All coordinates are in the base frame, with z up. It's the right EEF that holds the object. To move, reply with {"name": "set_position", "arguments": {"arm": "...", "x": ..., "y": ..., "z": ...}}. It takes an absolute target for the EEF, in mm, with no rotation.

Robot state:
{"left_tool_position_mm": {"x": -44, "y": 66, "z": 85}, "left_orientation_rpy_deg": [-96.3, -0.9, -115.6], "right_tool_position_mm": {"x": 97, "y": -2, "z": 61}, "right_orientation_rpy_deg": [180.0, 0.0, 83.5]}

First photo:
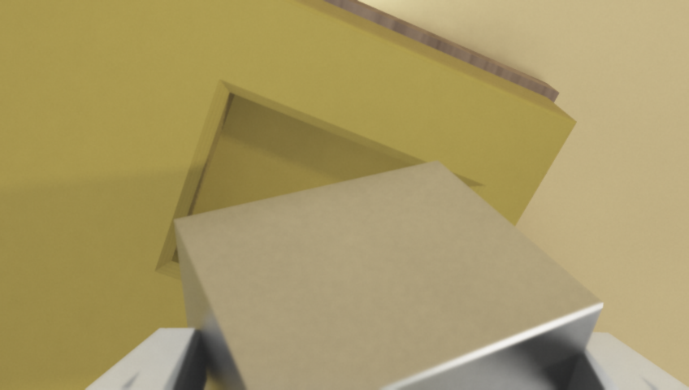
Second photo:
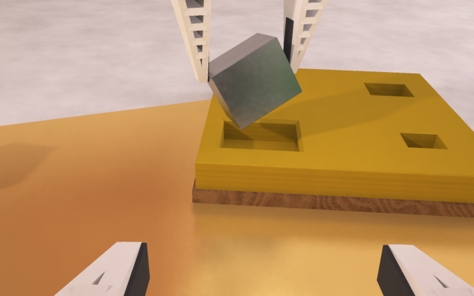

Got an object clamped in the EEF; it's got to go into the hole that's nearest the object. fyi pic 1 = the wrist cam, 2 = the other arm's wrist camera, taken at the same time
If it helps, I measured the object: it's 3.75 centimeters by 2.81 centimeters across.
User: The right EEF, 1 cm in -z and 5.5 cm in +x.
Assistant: {"name": "set_position", "arguments": {"arm": "right", "x": 152, "y": -2, "z": 51}}
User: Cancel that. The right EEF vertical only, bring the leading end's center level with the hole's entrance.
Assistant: {"name": "set_position", "arguments": {"arm": "right", "x": 97, "y": -2, "z": 42}}
